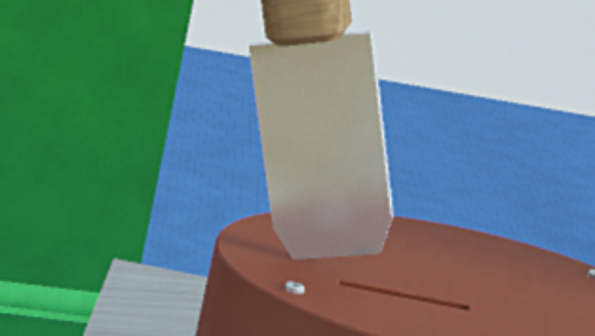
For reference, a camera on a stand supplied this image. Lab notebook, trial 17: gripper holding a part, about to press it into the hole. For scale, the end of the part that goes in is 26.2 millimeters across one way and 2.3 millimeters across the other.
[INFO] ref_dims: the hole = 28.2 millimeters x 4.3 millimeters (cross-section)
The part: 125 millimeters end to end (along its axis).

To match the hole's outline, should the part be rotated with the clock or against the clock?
against

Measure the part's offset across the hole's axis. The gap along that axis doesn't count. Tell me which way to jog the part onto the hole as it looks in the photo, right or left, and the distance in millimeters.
Right, 16.0 millimeters

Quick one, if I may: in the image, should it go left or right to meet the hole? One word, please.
right

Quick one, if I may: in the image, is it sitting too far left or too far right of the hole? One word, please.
left

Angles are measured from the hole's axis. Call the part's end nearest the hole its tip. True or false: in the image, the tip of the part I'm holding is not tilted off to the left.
True

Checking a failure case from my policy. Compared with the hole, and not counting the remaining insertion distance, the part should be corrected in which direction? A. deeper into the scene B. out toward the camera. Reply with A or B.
B
